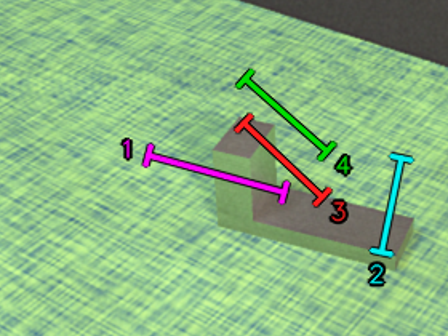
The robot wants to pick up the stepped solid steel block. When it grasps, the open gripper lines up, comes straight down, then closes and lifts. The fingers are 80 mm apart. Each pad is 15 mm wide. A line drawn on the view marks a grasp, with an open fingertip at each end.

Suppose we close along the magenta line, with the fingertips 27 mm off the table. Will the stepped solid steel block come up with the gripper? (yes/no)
yes
